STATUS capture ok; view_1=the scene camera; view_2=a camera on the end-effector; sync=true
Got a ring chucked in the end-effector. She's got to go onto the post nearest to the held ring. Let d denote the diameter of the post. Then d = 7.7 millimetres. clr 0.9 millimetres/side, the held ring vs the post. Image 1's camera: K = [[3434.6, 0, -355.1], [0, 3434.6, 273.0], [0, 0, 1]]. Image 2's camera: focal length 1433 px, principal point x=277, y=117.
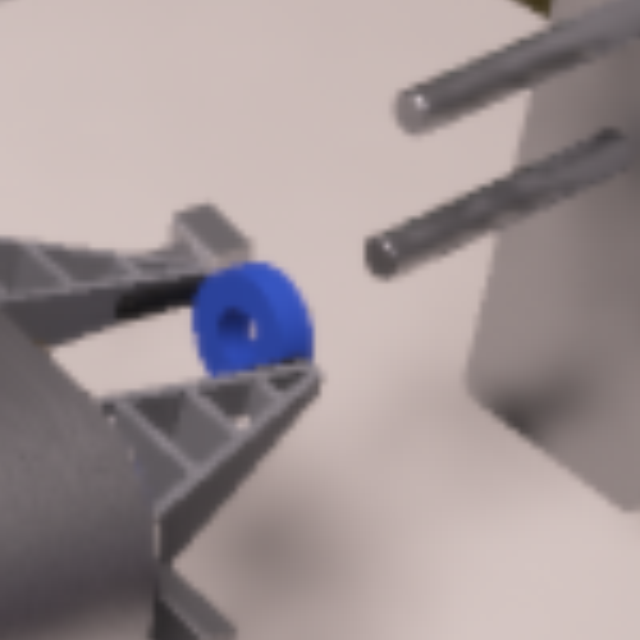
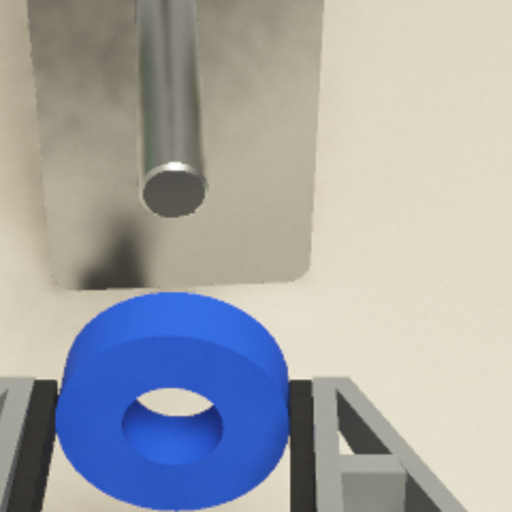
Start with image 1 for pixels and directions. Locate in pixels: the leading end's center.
x=269, y=328
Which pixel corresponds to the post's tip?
x=378, y=260
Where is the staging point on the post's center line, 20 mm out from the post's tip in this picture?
x=288, y=302
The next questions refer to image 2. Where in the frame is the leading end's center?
x=176, y=379
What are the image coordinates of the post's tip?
x=174, y=193
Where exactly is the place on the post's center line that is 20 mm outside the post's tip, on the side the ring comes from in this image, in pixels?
x=179, y=326
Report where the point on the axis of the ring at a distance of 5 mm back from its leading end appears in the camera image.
x=173, y=414
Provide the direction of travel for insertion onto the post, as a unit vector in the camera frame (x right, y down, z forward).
[-0.09, -0.60, 0.80]
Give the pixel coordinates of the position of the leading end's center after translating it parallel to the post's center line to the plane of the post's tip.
x=170, y=224
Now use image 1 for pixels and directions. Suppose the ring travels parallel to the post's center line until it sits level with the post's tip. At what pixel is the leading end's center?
x=372, y=279
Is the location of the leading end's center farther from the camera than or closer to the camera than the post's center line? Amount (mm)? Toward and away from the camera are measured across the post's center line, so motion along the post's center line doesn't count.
farther, 4 mm
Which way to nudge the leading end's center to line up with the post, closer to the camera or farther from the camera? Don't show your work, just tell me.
closer
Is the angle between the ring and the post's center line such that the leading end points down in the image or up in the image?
down
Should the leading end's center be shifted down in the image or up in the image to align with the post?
up
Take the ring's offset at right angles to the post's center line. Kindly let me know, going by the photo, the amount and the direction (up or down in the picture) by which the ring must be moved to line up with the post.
Up, 2 mm
